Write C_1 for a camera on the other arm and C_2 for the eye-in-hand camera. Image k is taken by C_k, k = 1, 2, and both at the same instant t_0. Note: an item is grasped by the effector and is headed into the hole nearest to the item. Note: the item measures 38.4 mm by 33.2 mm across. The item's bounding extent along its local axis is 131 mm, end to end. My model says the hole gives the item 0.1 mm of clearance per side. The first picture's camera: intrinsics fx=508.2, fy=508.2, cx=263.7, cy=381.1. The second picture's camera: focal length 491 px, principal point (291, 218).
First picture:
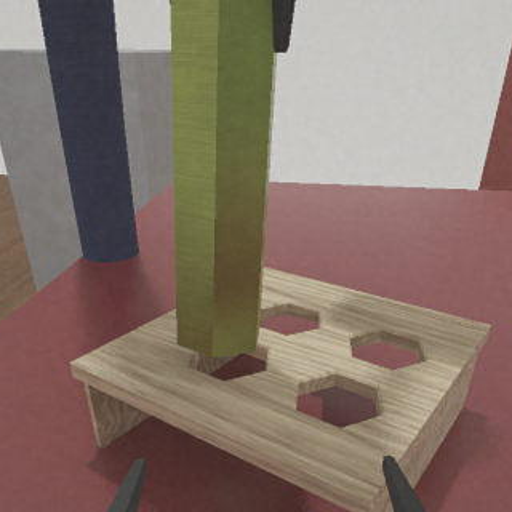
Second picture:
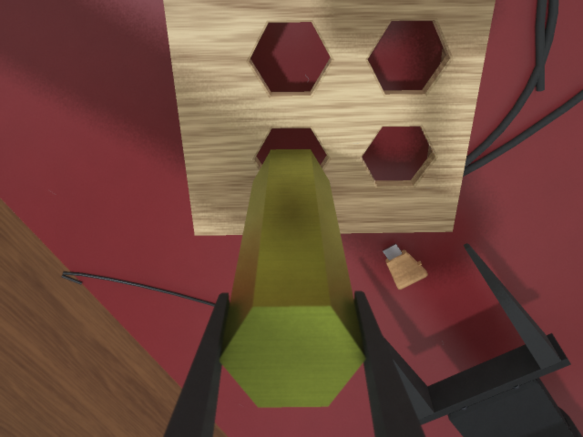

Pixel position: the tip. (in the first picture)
(219, 338)

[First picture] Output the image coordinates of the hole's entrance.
(230, 356)

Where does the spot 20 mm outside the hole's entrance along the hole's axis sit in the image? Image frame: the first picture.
(229, 317)

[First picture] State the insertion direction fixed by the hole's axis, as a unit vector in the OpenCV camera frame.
[-0.01, 0.83, 0.55]

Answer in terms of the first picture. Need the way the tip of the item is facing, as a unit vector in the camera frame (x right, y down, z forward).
[-0.06, 0.88, 0.48]

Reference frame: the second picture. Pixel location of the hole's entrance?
(291, 159)

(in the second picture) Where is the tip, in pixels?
(291, 181)

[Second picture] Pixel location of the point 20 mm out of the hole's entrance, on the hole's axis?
(291, 176)

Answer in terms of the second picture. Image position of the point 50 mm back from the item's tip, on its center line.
(291, 224)

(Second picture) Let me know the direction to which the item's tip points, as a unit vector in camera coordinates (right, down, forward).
[0.00, -0.42, 0.91]

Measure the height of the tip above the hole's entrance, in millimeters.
12.1 mm

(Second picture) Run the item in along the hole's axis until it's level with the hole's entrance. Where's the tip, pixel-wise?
(290, 171)

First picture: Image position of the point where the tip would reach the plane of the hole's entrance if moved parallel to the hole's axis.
(220, 362)

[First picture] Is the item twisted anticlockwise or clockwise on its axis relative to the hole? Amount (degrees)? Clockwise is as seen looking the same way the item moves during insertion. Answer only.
0.0°

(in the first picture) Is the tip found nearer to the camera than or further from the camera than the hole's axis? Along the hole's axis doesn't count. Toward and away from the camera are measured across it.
Nearer

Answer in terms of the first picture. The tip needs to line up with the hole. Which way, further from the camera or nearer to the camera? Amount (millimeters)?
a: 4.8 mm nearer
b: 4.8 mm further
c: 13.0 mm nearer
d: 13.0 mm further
b

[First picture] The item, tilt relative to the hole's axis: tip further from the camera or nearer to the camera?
Nearer

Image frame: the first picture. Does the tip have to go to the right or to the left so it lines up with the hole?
Right

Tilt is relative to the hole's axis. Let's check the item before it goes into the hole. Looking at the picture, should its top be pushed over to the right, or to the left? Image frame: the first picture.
Left

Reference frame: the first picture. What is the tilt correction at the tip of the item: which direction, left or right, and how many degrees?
Right, 3.5°
